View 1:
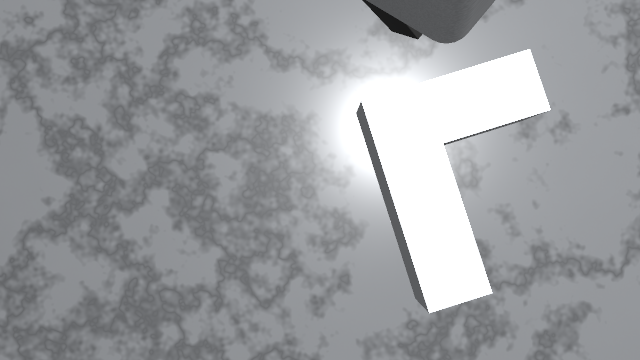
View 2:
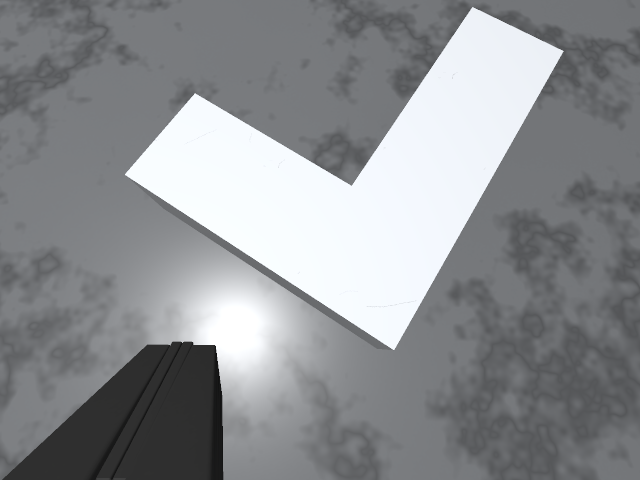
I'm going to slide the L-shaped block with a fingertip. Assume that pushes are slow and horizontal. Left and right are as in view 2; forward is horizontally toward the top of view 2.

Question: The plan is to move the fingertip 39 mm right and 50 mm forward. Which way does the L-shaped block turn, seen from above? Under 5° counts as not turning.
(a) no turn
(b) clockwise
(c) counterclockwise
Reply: b
